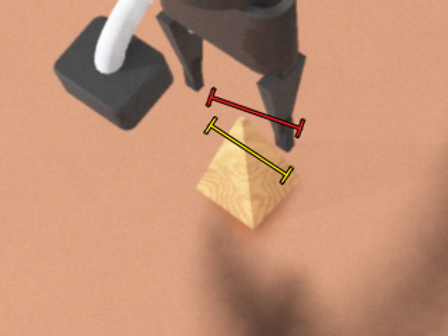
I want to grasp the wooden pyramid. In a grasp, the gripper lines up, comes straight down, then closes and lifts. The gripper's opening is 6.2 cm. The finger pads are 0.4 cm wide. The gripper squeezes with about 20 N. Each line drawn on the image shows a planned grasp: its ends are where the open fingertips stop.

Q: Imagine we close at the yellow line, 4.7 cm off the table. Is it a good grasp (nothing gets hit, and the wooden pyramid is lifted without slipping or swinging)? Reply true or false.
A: true
